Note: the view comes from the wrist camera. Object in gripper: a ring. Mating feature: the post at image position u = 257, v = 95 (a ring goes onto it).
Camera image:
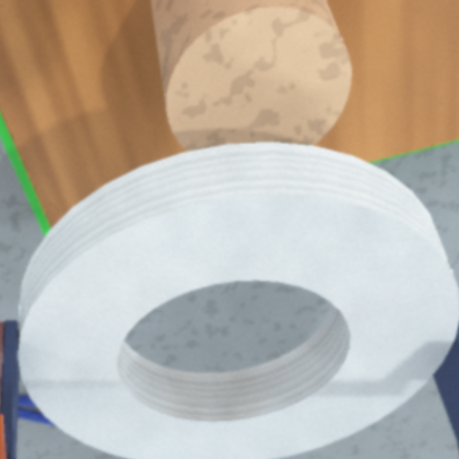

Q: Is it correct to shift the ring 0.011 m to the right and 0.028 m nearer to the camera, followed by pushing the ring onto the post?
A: Not yet. Swing the ring's tail end 3° nearer to the camera, pivoting on its leading end. Then make that move, and guide it straight on.

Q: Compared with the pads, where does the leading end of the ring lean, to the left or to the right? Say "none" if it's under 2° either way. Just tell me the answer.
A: none
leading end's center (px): (223, 308)
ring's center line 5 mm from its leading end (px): (227, 333)
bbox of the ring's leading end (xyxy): [19, 141, 439, 420]
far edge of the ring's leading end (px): (252, 415)
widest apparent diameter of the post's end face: 192 px
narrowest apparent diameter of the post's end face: 154 px
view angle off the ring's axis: 50°
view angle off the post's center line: 34°
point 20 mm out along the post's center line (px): (283, 190)
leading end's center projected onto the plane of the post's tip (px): (215, 262)
